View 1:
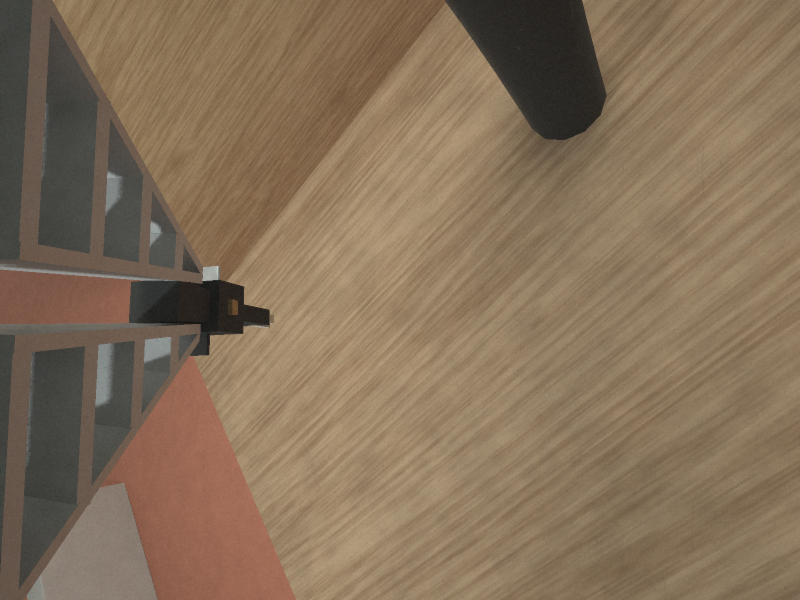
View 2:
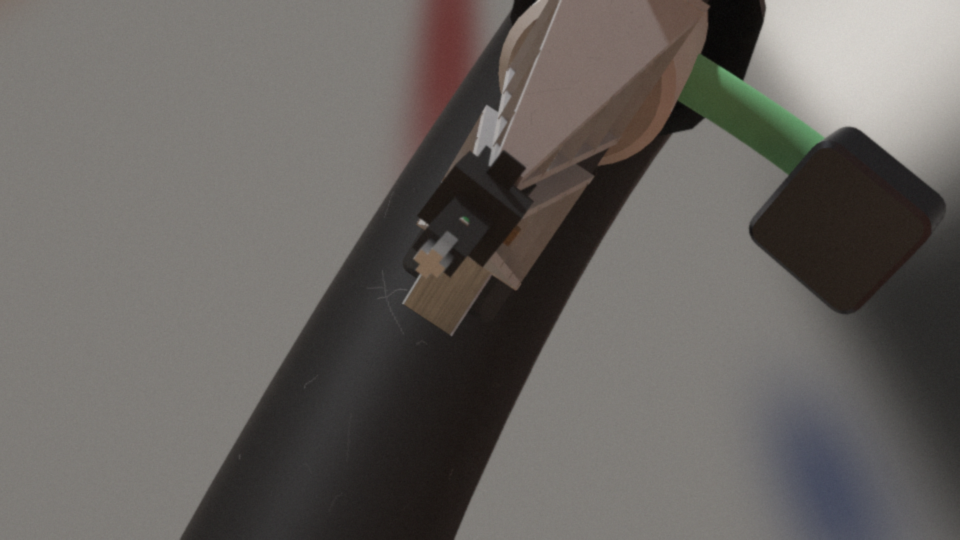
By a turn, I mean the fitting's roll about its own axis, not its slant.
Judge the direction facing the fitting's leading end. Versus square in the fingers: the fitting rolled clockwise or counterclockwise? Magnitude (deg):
clockwise, 5°
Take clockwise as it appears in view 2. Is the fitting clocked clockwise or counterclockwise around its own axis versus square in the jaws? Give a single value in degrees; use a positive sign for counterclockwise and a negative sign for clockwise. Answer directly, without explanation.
-5
